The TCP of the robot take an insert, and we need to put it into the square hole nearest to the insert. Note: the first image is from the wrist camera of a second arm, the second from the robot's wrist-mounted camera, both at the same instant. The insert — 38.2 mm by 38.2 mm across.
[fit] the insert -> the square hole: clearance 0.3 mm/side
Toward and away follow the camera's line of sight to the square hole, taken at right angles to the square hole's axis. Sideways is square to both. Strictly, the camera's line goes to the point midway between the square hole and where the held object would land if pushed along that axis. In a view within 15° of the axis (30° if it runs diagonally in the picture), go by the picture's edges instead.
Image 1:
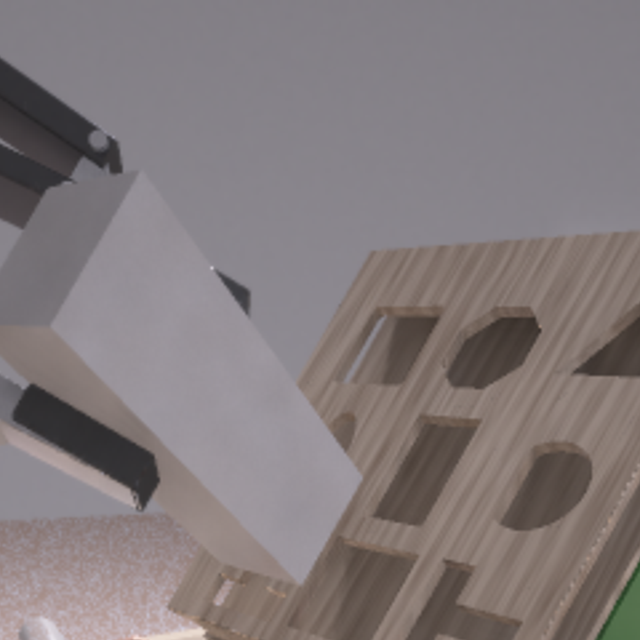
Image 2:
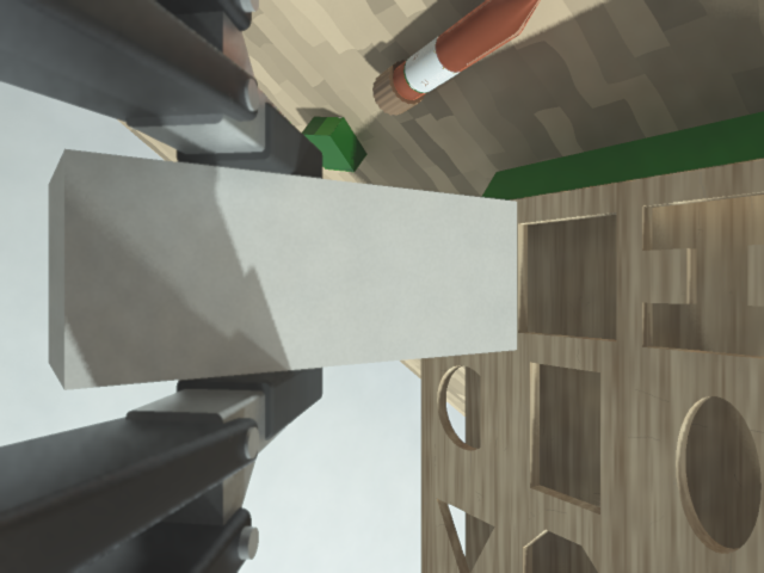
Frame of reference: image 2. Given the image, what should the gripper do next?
It's lined up and straight, so push it straight in.
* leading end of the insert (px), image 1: (288, 522)
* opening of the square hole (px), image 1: (350, 591)
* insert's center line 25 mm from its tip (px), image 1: (244, 472)
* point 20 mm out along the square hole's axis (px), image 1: (323, 560)
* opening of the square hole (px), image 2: (563, 277)
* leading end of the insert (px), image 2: (466, 276)
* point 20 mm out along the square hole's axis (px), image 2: (520, 277)
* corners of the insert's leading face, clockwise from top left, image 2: (425, 216), (516, 201), (516, 349), (425, 338)
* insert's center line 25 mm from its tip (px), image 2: (394, 275)
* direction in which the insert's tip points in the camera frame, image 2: [0.83, 0.00, 0.55]
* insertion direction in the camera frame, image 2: [0.83, 0.00, 0.56]
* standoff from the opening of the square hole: 4.24 cm
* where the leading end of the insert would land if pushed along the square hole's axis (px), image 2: (563, 277)
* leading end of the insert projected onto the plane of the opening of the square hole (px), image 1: (350, 591)
